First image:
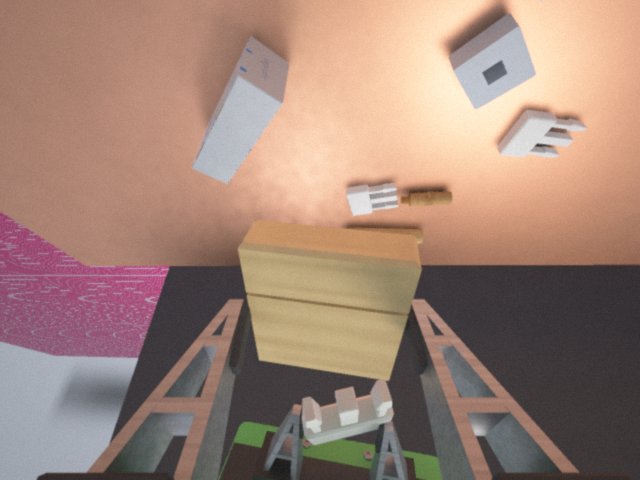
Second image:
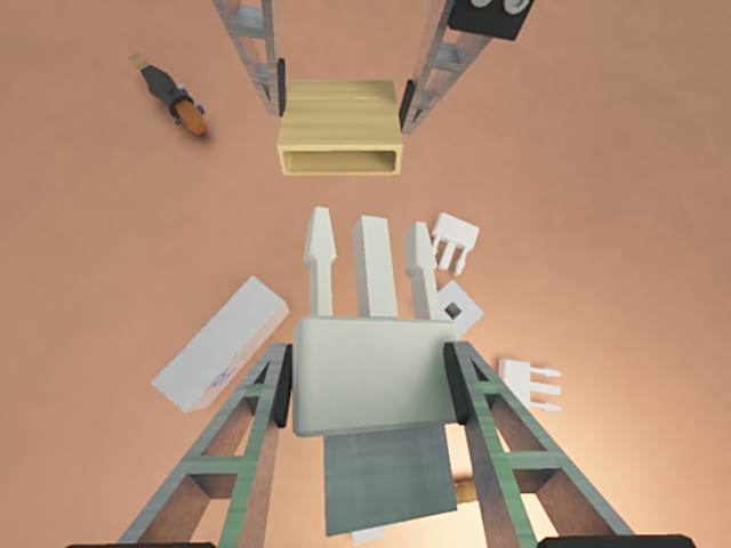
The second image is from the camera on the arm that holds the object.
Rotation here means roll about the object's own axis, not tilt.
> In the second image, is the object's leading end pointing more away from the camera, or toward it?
away
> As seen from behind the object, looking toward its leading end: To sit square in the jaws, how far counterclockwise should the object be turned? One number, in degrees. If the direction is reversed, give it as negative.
+20.4
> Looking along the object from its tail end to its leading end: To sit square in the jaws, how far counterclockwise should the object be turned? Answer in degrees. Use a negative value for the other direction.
+20.4
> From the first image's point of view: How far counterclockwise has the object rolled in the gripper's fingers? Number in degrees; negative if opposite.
+20.4
